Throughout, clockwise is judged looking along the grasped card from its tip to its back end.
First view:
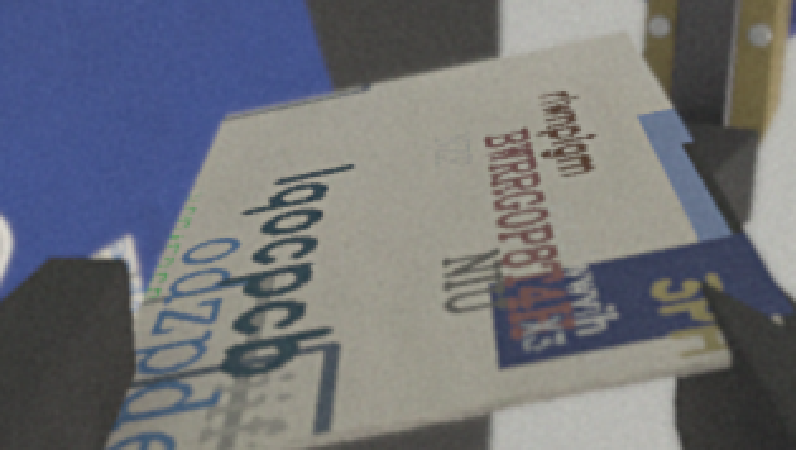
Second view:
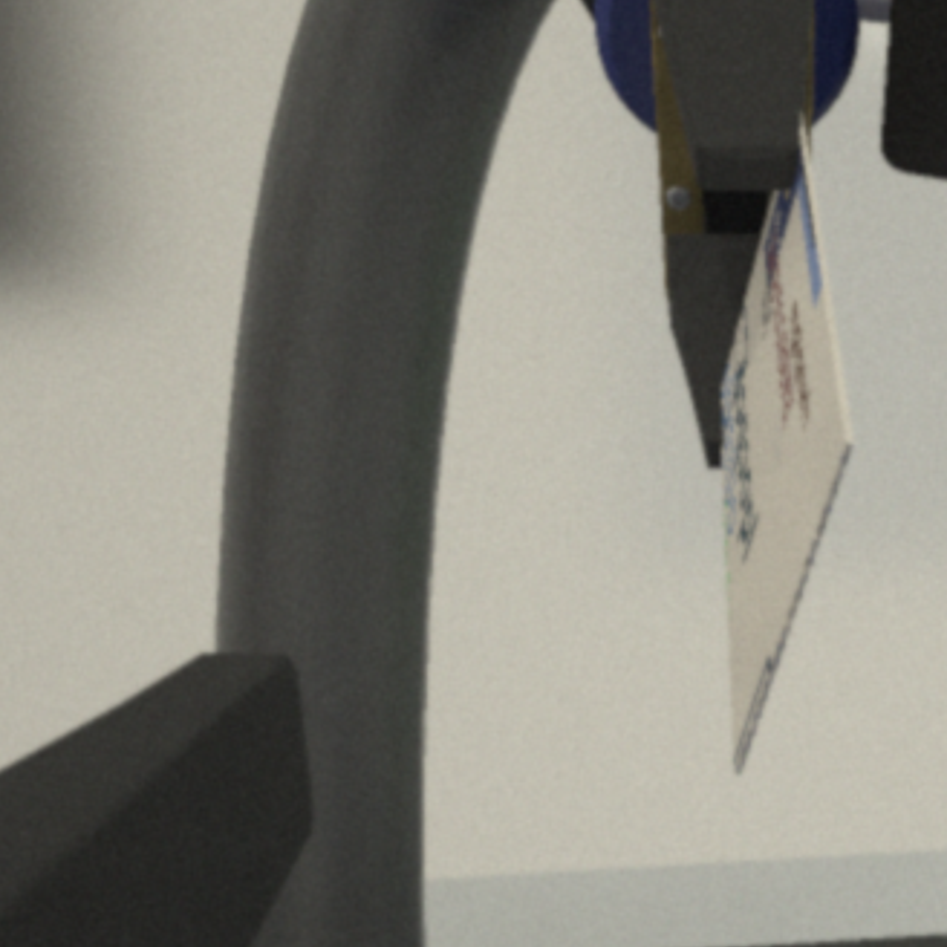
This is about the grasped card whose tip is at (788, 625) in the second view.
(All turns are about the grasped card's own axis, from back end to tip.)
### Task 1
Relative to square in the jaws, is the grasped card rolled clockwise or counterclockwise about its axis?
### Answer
Clockwise
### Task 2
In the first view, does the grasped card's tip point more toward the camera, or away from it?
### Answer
Away
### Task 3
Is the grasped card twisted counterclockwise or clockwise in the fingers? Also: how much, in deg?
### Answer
Clockwise, 14°
